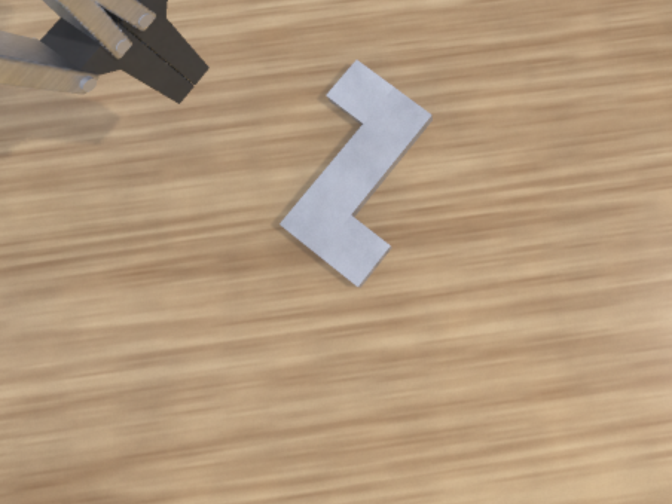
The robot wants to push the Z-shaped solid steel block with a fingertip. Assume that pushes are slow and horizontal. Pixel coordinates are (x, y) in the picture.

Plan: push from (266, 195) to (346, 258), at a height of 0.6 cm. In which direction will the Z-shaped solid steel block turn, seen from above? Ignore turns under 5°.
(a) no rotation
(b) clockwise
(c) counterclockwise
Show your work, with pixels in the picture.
In the picture, it goes mostly right.
The center of mass is at (358, 170).
The push's line passes below the center of mass.
Pushing right, below the center of mass, turns it counterclockwise.
Answer: c
